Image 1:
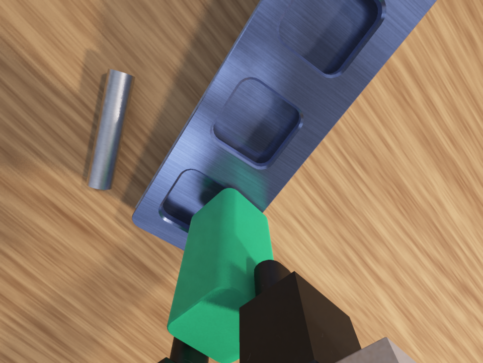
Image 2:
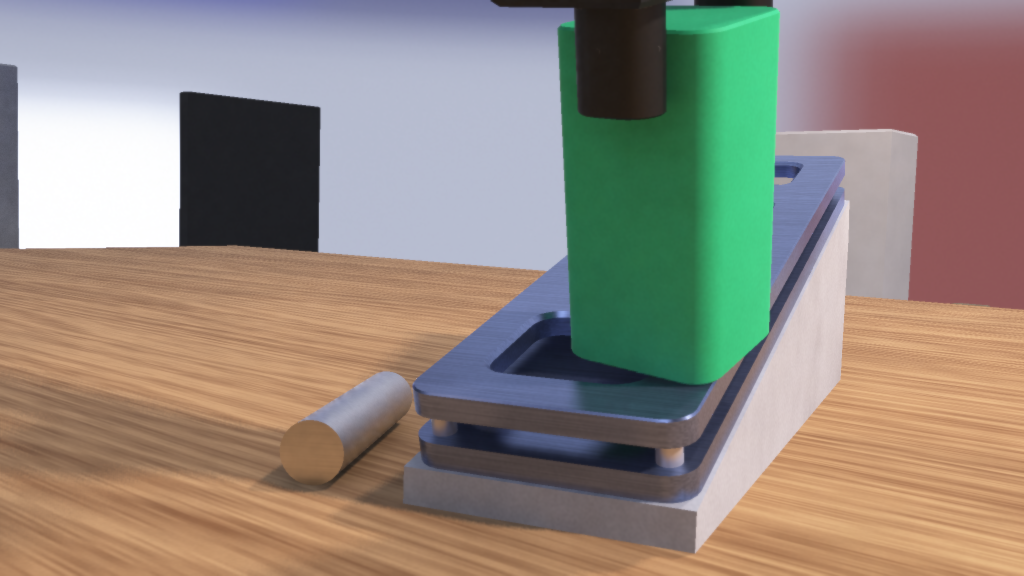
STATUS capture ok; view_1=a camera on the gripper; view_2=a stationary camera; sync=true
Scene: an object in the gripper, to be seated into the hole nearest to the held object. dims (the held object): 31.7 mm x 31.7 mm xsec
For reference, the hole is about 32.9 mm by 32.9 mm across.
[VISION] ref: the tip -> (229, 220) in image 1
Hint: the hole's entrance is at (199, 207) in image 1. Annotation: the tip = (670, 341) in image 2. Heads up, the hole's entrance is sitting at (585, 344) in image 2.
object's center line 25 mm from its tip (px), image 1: (228, 253)
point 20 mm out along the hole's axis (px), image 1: (193, 228)
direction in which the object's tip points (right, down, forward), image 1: [-0.01, -0.47, 0.88]
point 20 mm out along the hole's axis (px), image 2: (579, 251)
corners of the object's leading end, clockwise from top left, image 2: (564, 354), (641, 301), (774, 328), (706, 389)
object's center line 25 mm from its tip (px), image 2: (670, 222)
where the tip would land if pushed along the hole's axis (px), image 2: (671, 346)
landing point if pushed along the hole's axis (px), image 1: (229, 219)
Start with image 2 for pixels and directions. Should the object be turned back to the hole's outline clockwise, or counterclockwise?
counterclockwise
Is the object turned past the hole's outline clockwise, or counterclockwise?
clockwise
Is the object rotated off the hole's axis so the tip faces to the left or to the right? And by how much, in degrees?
1 degree left
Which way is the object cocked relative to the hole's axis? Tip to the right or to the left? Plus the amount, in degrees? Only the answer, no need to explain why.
1 degree left
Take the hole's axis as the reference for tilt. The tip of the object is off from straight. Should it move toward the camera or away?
toward
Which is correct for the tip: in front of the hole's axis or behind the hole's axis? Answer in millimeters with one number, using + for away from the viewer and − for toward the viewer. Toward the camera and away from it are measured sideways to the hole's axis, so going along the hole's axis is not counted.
-3
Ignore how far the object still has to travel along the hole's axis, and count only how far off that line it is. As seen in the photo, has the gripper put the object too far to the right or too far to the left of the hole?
It has put it too far to the right.
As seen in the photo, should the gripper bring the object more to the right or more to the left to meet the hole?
It should bring it more to the left.
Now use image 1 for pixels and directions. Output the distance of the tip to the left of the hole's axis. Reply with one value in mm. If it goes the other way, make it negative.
-17
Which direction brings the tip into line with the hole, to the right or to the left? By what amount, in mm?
17 mm left
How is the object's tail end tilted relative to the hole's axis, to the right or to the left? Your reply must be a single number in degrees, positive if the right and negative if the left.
1
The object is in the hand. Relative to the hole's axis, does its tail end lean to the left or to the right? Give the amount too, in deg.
1 degree right
